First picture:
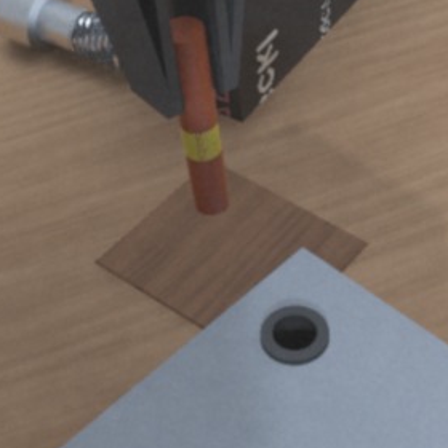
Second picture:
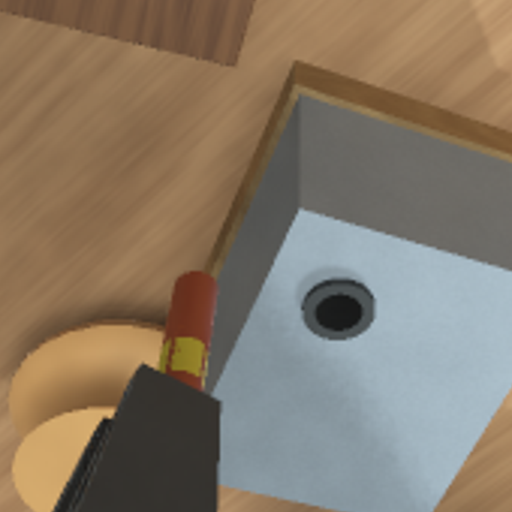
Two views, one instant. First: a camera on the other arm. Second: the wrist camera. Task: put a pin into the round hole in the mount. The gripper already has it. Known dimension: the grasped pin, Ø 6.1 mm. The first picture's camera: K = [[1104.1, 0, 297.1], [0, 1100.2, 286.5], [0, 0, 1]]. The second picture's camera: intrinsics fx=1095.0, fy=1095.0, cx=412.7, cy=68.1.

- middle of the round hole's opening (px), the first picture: (294, 332)
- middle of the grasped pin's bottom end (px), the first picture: (212, 202)
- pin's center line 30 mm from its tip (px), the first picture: (188, 63)
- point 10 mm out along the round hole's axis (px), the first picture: (293, 294)
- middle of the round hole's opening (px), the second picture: (338, 312)
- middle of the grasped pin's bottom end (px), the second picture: (196, 288)
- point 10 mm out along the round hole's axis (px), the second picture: (341, 358)
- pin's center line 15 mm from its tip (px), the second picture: (182, 366)
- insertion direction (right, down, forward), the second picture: [-0.09, -0.49, 0.87]
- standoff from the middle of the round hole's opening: 9.9 mm
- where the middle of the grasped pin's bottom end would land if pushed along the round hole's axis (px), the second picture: (201, 243)
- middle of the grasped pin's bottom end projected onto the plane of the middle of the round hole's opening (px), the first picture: (216, 241)

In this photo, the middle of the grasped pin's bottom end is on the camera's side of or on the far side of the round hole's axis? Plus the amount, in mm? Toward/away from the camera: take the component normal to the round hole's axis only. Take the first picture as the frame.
far side, 21.6 mm

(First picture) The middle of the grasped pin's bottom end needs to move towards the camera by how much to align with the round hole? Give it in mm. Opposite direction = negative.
21.6

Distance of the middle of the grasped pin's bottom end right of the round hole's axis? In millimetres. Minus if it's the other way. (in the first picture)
-12.1

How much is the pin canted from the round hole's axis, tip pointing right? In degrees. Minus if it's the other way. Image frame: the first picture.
2

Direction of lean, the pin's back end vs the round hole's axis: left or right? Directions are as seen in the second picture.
left
